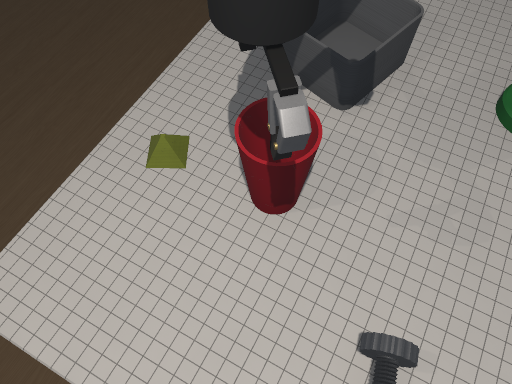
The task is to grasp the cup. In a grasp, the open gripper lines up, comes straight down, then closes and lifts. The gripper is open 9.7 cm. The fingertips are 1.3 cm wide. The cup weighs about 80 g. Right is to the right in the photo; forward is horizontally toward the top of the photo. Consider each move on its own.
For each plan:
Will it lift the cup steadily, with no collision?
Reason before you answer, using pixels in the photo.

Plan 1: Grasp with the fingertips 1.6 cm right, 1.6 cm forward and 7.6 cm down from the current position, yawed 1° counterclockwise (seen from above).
Open fingertips: (266, 101) and (294, 183)
Their height above the table: 9.6 cm
Way in: clear.
The fingers overlap it by 1.9 cm from their tips.
Width at the pads: 7.6 cm
Once gripped, the pads press on it head-on.
Weight: about 80 g
Center of mass: (276, 166), 0.3 cm horizontally from the middle of where it's gripped
The pads can hold that.
Answer: Yes

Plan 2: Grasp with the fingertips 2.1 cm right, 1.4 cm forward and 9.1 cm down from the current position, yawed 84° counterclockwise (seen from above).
Open fingertips: (233, 155) and (333, 145)
Their height above the table: 8.2 cm
Way in: clear.
The fingers overlap it by 3.3 cm from their tips.
Width at the pads: 7.5 cm
Once gripped, the pads press on it about 5° from head-on.
Weight: about 80 g
Center of mass: (276, 166), 0.0 cm horizontally from the middle of where it's gripped
The pads can hold that.
Answer: Yes

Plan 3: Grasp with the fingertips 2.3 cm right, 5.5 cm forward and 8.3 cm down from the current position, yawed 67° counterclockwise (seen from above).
Open fingertips: (236, 105) and (333, 118)
Their height above the table: 8.9 cm
Way in: clear.
The fingers overlap it by 2.6 cm from their tips.
They meet a corner or a slope.
That's too steep for friction to hold.
Answer: No

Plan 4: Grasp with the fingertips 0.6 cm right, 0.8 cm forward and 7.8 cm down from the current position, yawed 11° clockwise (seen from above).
Open fingertips: (266, 107) and (271, 193)
Their height above the table: 9.4 cm
Way in: clear.
The fingers overlap it by 2.1 cm from their tips.
Width at the pads: 7.6 cm
Once gripped, the pads press on it head-on.
Weight: about 80 g
Center of mass: (276, 166), 1.0 cm horizontally from the middle of where it's gripped
The pads can hold that.
Answer: Yes

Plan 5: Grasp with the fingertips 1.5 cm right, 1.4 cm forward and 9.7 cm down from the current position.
Open fingertips: (265, 116) and (290, 196)
Their height above the table: 7.5 cm
Way in: clear.
The fingers overlap it by 4.0 cm from their tips.
Width at the pads: 7.4 cm
Once gripped, the pads press on it about 5° from head-on.
Weight: about 80 g
Center of mass: (276, 166), 0.2 cm horizontally from the middle of where it's gripped
The pads can hold that.
Answer: Yes

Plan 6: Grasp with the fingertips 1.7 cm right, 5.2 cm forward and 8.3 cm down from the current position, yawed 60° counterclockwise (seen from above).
Open fingertips: (231, 103) and (326, 124)
Their height above the table: 8.9 cm
Way in: clear.
The fingers overlap it by 2.6 cm from their tips.
They meet a corner or a slope.
That's too steep for friction to hold.
Answer: No
